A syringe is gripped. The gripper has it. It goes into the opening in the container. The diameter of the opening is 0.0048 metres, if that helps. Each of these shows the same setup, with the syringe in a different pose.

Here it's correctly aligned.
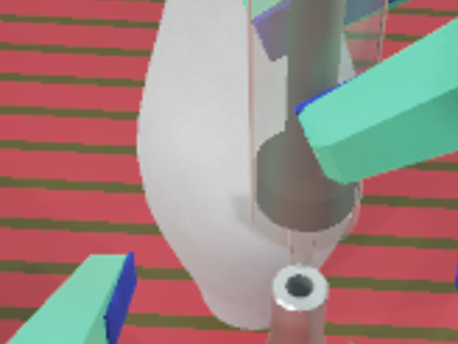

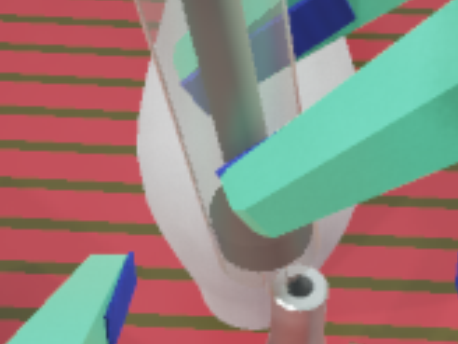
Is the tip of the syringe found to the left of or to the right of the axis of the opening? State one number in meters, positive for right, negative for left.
-0.0036
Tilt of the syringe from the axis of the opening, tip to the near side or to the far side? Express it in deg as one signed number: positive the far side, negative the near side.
3
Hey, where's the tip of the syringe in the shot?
[277, 289]
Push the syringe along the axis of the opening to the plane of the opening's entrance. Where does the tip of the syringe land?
[277, 290]
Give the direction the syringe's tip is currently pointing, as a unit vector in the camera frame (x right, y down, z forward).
[0.11, 0.55, 0.83]

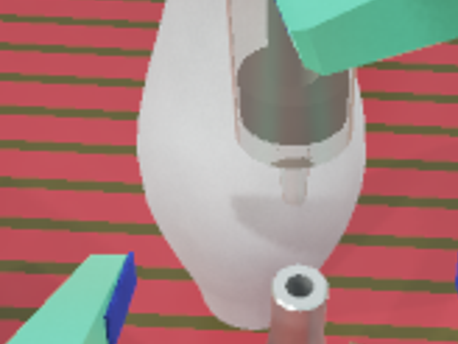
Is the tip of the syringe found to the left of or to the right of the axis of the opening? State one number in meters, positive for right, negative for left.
-0.0016
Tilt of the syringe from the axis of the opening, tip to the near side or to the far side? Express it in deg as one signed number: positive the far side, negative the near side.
-5
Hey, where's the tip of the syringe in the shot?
[294, 197]
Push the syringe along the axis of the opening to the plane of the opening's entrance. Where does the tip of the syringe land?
[290, 278]
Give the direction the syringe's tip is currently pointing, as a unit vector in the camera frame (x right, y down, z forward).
[0.00, 0.66, 0.75]

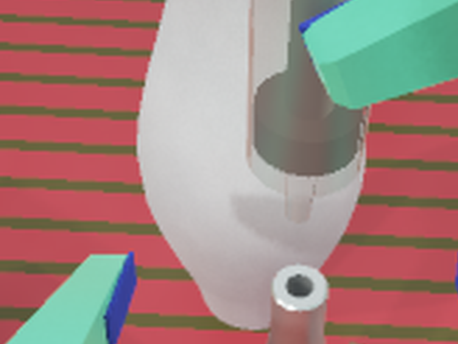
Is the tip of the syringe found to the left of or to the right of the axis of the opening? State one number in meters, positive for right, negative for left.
-0.0009
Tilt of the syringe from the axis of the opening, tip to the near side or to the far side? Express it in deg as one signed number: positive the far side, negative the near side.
-1
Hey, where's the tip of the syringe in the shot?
[298, 214]
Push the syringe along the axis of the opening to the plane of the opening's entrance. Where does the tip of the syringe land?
[294, 281]
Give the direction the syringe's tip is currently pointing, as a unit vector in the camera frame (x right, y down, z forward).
[-0.06, 0.60, 0.80]

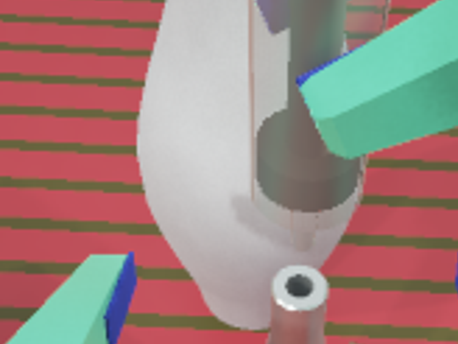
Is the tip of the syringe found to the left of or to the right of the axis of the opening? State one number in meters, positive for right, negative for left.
0.0000
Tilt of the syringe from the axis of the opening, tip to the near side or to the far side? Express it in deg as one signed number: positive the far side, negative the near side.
0
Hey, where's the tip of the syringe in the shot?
[302, 242]
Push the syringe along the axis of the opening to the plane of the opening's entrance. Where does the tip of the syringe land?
[299, 286]
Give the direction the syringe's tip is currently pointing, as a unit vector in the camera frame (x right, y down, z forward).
[-0.04, 0.59, 0.81]

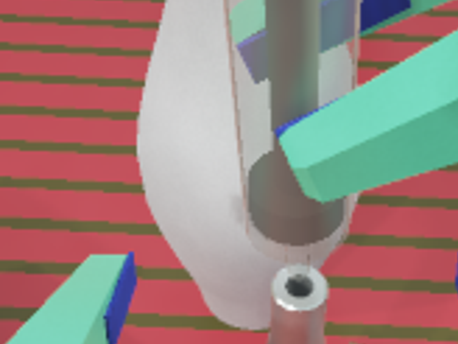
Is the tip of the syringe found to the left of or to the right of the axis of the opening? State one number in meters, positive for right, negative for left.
-0.0003
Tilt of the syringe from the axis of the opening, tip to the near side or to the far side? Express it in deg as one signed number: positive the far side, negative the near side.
0
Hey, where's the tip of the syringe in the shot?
[298, 272]
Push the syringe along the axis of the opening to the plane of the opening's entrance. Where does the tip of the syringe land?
[298, 278]
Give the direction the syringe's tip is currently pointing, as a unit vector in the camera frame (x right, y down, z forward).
[0.02, 0.60, 0.80]

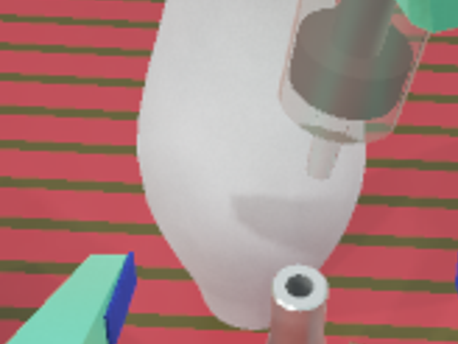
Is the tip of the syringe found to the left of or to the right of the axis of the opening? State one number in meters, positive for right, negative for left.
0.0016
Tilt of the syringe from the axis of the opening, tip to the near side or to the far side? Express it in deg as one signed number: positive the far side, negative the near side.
-3
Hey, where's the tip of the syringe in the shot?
[318, 171]
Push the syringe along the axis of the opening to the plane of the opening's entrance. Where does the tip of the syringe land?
[309, 283]
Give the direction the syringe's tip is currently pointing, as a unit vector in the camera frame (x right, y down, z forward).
[-0.20, 0.62, 0.76]

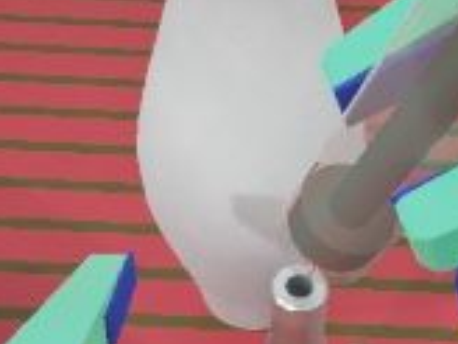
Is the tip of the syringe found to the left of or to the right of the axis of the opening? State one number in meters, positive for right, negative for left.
0.0000
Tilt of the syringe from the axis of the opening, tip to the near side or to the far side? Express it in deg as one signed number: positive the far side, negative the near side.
12
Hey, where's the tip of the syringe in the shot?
[300, 268]
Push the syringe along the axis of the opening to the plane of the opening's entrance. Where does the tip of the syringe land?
[300, 280]
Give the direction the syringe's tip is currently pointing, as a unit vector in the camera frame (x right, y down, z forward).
[-0.32, 0.37, 0.87]
